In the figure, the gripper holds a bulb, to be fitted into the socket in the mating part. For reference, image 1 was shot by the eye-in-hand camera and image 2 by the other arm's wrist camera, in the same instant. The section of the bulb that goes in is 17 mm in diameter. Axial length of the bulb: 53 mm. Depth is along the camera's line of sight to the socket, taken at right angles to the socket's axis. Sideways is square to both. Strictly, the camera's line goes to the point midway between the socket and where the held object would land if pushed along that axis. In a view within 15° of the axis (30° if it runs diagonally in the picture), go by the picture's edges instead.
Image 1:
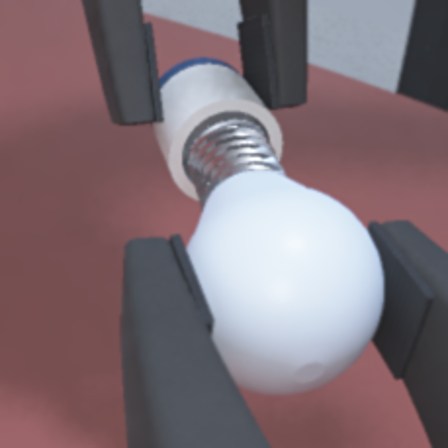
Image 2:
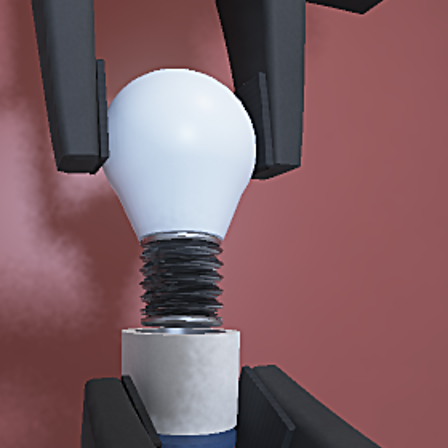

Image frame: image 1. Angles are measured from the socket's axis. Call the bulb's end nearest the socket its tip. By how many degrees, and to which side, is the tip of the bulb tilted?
5° to the right

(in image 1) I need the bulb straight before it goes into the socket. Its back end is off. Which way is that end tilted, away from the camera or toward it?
Away from the camera.

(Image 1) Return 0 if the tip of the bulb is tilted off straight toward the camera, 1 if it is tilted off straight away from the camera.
0

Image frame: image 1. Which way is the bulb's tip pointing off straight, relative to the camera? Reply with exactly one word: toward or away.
toward
